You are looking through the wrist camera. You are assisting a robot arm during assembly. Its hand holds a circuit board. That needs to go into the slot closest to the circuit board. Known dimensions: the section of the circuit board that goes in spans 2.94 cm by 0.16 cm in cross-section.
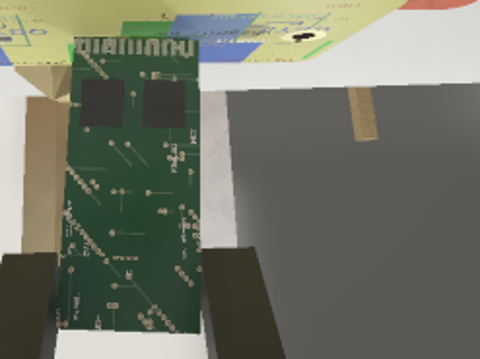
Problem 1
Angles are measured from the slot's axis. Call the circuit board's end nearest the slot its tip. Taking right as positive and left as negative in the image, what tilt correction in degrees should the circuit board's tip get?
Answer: -3°

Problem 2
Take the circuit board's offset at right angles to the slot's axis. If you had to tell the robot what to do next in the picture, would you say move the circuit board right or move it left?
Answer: I'd say move it right.

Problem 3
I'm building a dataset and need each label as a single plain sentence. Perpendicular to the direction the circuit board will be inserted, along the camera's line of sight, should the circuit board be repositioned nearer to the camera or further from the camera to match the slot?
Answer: It should be repositioned further from the camera.

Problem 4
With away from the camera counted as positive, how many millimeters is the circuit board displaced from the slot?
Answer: -4 mm

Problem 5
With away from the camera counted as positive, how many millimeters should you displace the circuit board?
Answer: 4 mm
